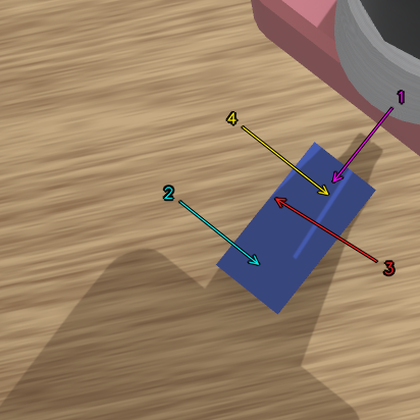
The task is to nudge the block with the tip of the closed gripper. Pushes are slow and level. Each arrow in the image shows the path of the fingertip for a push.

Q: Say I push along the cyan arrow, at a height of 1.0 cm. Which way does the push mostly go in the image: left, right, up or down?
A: right

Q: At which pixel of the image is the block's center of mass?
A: (296, 228)

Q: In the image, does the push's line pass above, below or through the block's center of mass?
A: Below it

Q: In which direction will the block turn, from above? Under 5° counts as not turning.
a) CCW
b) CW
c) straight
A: a
